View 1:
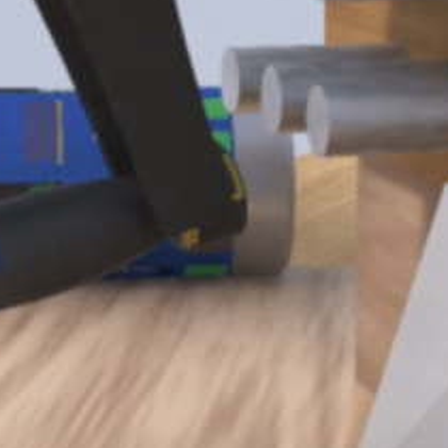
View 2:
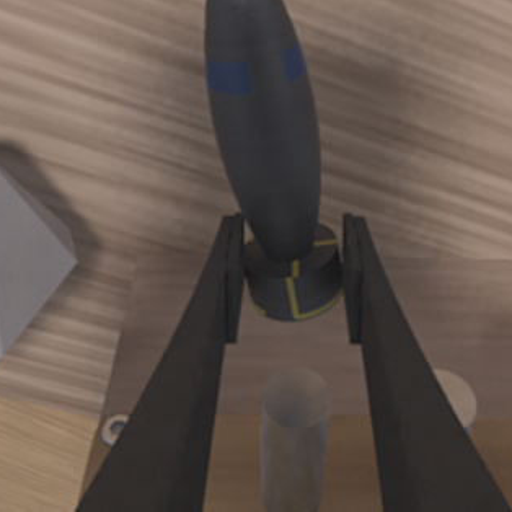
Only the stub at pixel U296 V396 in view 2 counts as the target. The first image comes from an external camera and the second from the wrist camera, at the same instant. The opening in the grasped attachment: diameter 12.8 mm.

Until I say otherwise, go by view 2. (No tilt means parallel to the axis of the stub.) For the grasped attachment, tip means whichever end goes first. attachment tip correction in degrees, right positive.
-11
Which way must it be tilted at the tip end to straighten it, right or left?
left
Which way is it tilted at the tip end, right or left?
right
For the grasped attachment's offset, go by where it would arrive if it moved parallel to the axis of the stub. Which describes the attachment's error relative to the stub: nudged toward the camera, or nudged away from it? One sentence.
It's nudged away from the camera.
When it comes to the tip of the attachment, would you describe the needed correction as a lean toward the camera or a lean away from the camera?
Away
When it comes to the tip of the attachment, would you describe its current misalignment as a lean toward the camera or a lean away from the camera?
Toward
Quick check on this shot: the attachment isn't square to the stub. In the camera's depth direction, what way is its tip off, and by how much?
Toward the camera, 12°
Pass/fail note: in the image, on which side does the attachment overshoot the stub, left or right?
Left
